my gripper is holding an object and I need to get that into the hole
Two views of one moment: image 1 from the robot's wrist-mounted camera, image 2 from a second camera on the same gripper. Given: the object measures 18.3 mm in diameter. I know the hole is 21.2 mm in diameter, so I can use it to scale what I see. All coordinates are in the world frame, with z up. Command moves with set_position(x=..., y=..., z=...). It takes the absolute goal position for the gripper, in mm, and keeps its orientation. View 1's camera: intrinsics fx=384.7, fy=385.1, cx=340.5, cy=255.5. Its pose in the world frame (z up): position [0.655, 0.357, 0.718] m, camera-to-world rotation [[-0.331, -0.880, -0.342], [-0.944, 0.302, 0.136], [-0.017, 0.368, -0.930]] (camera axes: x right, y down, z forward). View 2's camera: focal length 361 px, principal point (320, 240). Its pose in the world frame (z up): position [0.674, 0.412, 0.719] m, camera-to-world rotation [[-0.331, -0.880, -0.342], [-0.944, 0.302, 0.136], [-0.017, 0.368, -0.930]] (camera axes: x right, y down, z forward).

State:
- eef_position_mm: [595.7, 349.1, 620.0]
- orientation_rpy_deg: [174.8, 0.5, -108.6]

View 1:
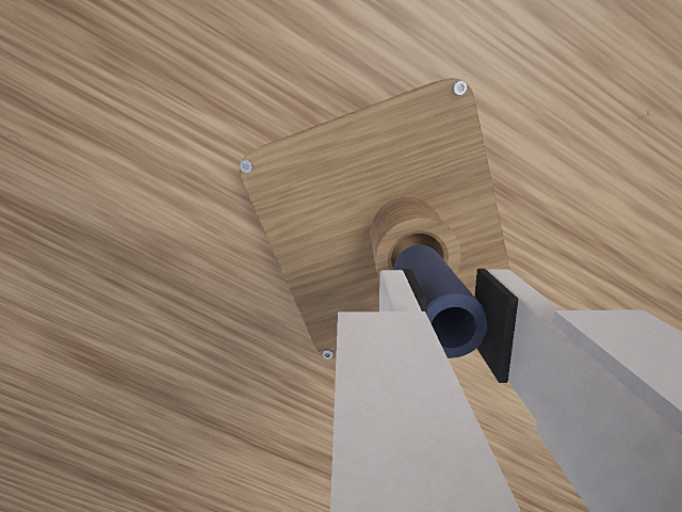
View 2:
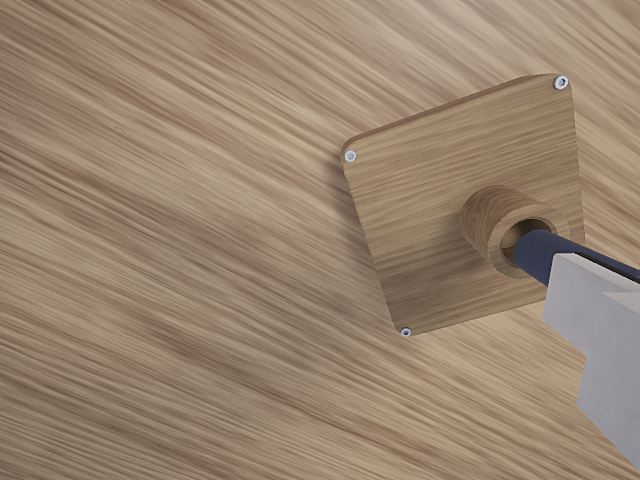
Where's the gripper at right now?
[595.7, 349.1, 620.0]
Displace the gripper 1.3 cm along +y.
set_position(x=595.7, y=362.1, z=620.0)
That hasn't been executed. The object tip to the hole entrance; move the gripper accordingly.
set_position(x=595.1, y=347.7, z=611.2)
